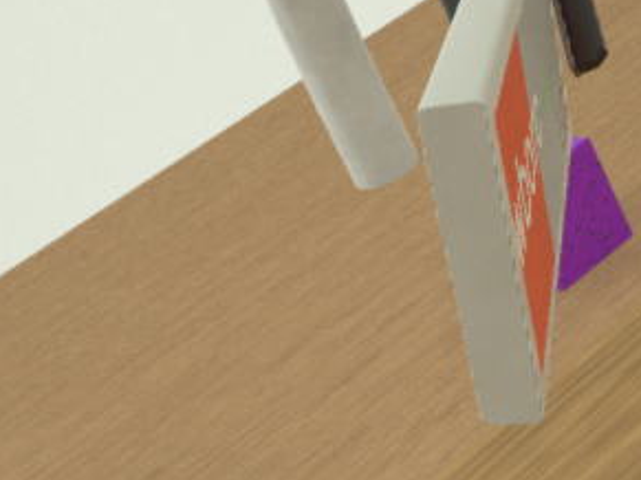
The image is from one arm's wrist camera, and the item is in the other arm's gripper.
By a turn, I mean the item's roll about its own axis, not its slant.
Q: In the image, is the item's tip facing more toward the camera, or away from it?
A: Toward

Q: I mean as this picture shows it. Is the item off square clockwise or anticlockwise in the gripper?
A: Clockwise
